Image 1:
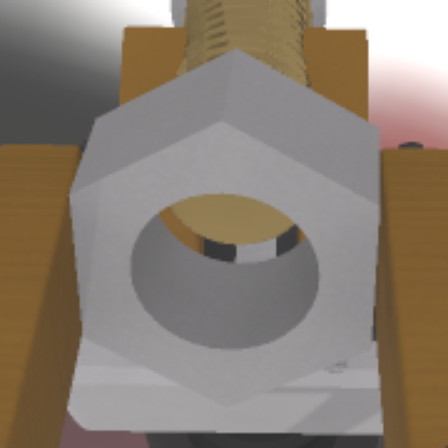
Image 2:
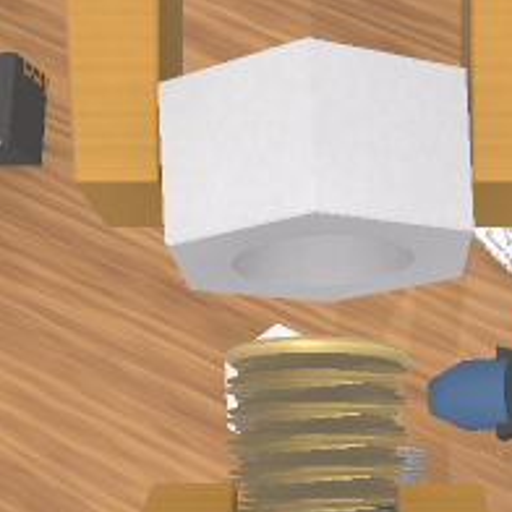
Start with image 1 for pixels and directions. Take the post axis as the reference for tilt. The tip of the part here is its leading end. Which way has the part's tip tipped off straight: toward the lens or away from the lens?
Away from the lens, by 2.1°.
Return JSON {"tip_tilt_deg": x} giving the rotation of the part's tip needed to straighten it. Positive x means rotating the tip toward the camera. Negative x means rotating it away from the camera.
{"tip_tilt_deg": 2.1}
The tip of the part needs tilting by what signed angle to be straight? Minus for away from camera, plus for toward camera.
+2.1°
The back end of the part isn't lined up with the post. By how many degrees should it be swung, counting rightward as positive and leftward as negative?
+2.9°
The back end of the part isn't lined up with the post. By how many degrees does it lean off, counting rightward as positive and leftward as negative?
-2.9°
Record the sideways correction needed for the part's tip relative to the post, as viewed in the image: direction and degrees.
Left, 2.9°
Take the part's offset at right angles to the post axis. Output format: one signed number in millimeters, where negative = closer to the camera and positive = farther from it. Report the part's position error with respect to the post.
-6.3
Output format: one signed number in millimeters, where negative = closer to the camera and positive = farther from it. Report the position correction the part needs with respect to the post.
6.3
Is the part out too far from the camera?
No
